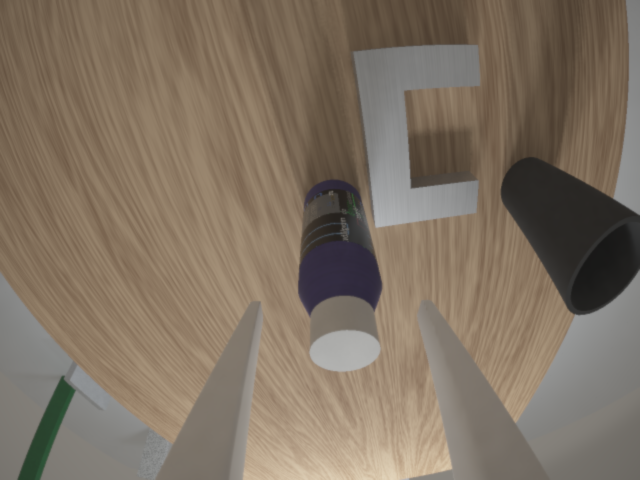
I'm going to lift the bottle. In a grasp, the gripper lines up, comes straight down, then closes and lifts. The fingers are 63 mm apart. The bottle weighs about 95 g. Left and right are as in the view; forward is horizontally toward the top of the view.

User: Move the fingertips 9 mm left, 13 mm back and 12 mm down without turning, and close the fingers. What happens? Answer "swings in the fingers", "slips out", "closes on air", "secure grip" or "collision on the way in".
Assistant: secure grip
